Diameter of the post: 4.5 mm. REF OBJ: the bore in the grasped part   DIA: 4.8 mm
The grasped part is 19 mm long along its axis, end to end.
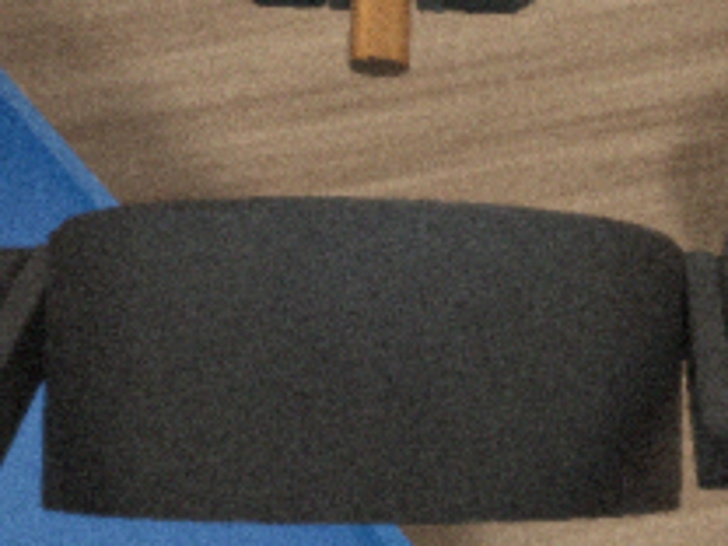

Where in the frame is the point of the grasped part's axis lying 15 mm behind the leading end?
(372, 448)

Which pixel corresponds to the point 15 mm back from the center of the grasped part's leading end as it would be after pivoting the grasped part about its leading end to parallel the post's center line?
(366, 447)

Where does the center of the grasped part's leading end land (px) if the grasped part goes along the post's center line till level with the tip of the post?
(384, 63)

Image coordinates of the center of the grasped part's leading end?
(376, 241)

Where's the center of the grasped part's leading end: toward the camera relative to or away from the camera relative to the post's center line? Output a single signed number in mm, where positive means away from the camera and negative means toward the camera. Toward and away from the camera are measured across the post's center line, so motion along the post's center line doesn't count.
-1.0

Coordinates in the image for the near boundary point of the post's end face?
(378, 57)

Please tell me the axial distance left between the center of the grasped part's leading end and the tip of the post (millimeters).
13.4 mm

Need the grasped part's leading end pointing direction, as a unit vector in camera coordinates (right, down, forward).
[0.01, -1.00, 0.05]

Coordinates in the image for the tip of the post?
(378, 67)

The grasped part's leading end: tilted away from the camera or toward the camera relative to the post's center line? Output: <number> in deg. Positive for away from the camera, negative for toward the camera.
-6

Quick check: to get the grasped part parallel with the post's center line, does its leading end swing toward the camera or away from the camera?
away

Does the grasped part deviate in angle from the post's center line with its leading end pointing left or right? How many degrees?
left, 2°

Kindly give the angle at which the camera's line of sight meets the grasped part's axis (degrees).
83°
